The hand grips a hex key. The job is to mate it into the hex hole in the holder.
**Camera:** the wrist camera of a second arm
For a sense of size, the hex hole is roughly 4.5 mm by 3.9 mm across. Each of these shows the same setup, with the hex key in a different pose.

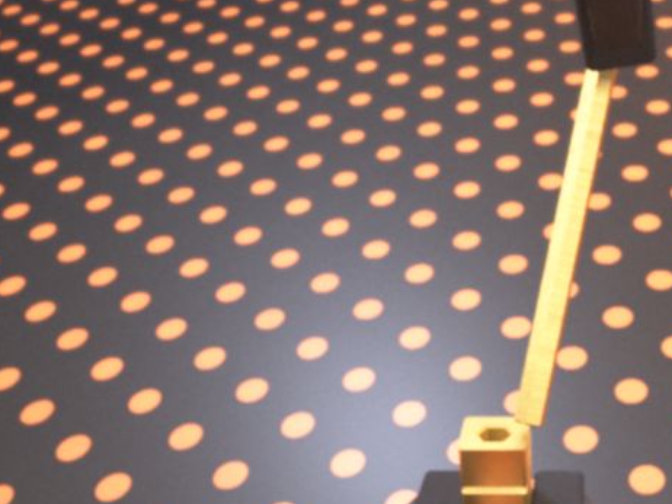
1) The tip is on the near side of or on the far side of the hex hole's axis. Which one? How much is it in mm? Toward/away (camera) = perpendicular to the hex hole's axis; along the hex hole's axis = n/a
0.5 mm to the near side

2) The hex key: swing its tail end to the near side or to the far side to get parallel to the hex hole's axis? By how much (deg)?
26° to the near side

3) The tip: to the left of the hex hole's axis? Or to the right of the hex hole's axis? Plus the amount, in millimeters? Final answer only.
4.4 mm right

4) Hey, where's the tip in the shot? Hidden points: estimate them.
[528, 424]

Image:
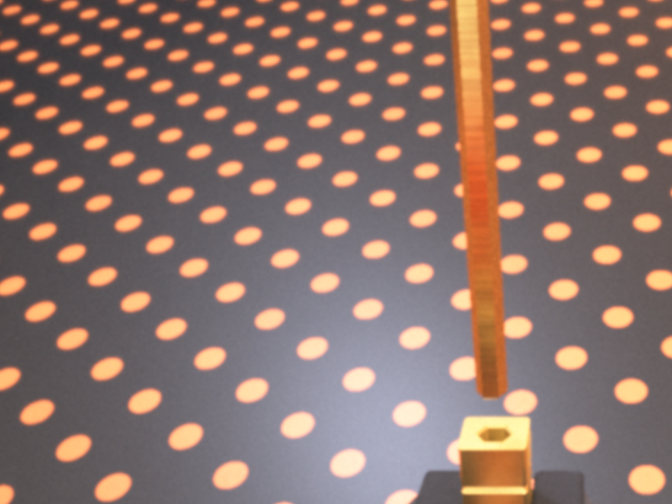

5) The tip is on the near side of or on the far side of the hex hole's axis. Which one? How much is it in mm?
0.0 mm

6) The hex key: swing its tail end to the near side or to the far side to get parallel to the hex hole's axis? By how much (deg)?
0°

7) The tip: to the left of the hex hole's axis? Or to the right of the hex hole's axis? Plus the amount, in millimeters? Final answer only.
0.0 mm

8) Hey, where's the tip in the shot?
[492, 392]

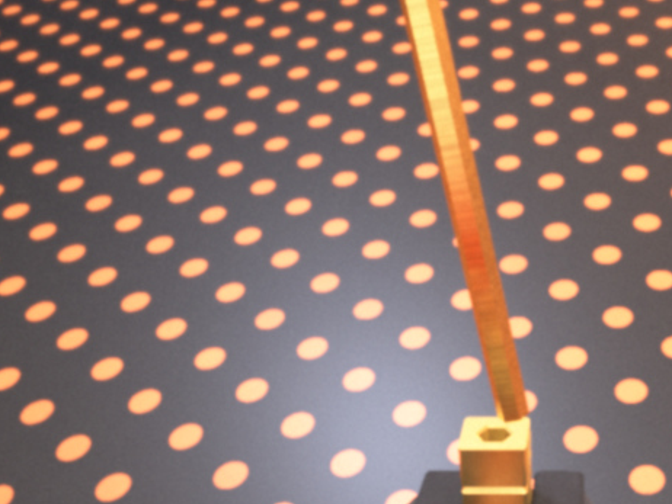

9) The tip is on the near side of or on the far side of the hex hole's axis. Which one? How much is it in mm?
4.4 mm to the near side

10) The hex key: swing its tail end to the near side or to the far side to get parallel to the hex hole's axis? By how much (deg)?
4° to the near side

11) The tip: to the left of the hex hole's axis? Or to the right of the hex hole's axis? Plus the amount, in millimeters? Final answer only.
2.6 mm right

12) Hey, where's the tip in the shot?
[514, 416]

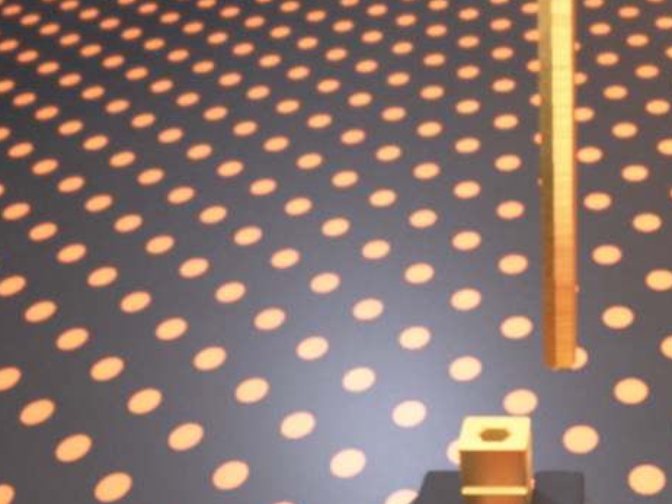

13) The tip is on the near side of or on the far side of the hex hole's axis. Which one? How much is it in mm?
5.2 mm to the near side

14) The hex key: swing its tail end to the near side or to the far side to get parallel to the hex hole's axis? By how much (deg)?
6° to the near side

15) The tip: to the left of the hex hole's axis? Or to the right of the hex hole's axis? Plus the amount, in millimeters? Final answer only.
8.6 mm right

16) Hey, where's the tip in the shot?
[560, 364]

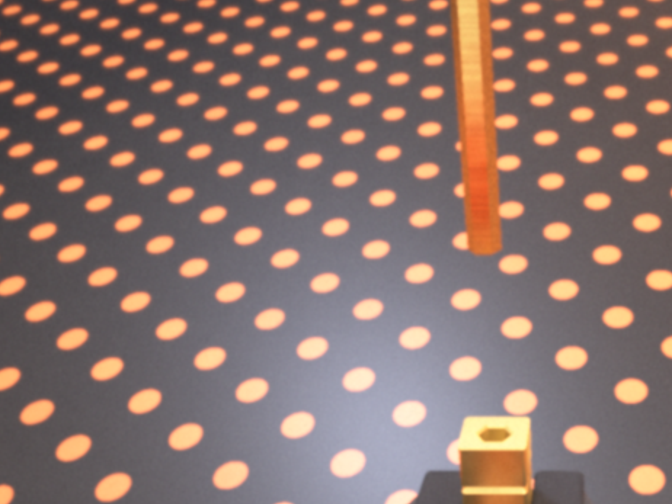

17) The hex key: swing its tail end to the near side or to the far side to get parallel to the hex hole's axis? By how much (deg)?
0°

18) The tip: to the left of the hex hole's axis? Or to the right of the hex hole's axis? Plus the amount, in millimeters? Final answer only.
0.1 mm right

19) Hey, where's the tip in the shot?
[484, 250]

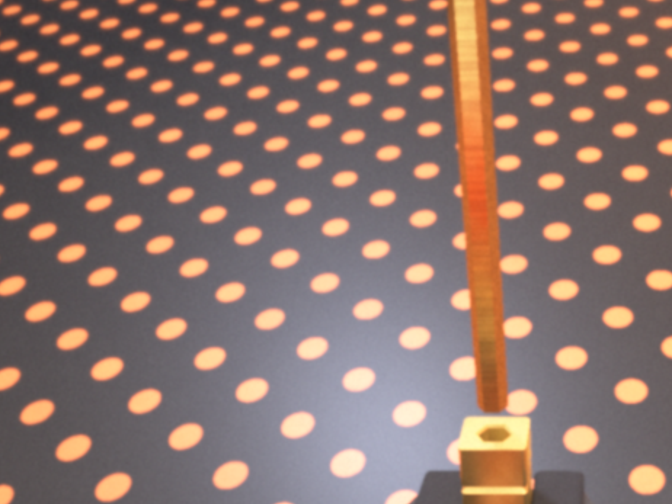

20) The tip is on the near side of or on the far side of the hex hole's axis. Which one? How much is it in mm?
0.0 mm

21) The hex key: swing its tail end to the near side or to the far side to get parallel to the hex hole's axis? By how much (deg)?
0°

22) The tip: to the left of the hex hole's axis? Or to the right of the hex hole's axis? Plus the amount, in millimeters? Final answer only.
0.0 mm

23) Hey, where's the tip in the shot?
[493, 407]

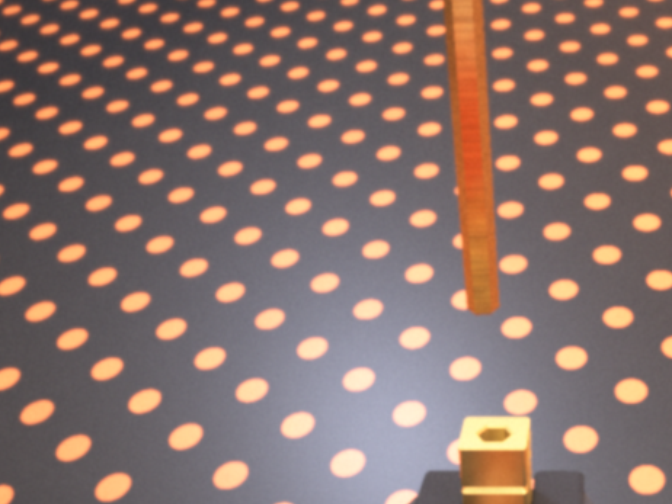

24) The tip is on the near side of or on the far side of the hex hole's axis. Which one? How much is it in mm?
1.6 mm to the far side

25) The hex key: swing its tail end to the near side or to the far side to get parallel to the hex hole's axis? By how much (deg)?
3° to the far side

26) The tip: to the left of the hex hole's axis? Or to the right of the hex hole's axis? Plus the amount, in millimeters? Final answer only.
0.5 mm left

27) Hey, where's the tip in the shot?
[483, 309]

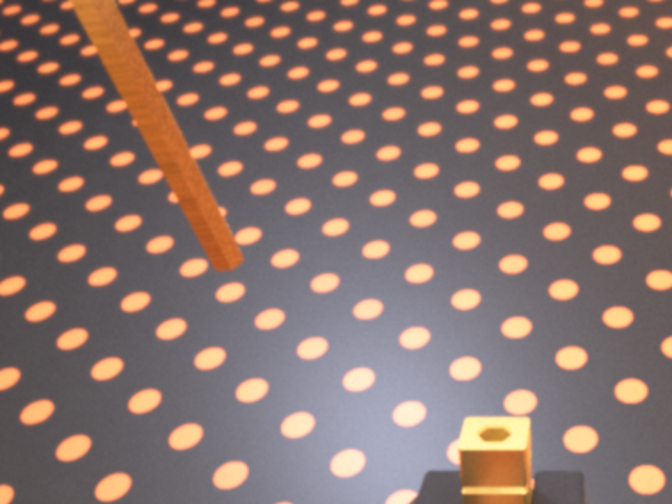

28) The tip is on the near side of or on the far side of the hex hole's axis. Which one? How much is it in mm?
9.6 mm to the far side

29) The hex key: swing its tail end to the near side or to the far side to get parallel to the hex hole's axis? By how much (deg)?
16° to the far side

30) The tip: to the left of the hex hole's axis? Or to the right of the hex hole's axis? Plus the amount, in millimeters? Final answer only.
29.6 mm left

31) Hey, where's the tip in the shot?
[229, 262]
